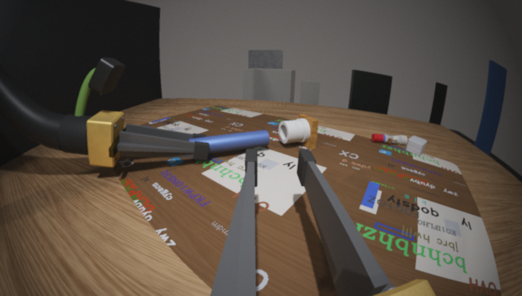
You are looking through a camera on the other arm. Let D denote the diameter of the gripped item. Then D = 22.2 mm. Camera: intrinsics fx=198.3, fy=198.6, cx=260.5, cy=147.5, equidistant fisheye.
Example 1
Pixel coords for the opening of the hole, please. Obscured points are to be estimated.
[283, 132]
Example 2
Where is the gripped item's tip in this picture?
[266, 137]
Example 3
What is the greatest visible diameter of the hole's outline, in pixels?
16
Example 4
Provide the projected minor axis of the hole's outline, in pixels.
7
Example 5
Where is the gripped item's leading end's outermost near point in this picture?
[269, 137]
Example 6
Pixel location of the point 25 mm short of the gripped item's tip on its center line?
[249, 139]
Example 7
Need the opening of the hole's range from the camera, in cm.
28.9 cm
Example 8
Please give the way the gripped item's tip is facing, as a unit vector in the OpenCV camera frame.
[0.93, -0.13, 0.35]
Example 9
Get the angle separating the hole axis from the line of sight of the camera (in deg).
64
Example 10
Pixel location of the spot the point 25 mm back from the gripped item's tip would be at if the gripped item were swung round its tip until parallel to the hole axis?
[249, 139]
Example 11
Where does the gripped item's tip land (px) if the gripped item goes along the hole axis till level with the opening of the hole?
[283, 135]
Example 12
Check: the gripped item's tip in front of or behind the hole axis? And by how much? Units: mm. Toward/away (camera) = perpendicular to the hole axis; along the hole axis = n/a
Hard to tell from this view: somewhere between 2.0 mm in front and 13.0 mm behind. I'd look again from closer, or from another side.
